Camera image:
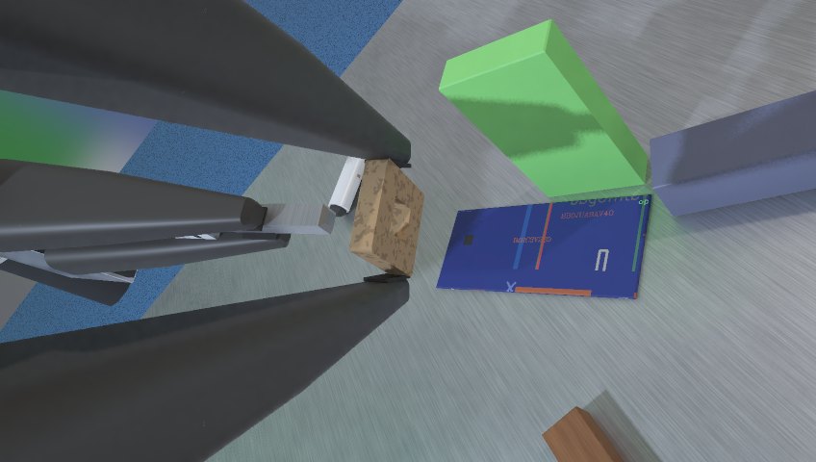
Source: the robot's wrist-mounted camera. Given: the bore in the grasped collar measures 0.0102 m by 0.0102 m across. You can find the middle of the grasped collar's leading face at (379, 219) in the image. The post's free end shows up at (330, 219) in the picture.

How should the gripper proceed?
Turn the grasped collar 2° clockwise, as seen from its rear end. Then slide it straight on.
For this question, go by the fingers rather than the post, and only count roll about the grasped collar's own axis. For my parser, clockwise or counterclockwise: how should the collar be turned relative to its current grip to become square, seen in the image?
counterclockwise
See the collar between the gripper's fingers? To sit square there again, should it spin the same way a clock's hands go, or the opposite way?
It should spin the opposite way to a clock's hands, by 20°.
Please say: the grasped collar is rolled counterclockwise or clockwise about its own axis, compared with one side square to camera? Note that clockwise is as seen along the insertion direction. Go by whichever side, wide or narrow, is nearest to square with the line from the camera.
clockwise
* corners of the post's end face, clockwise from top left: (328, 209), (336, 215), (333, 228), (325, 223)
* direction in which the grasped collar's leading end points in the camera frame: [-0.90, -0.02, 0.43]
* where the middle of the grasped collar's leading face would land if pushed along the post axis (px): (329, 219)
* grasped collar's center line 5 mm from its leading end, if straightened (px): (394, 220)
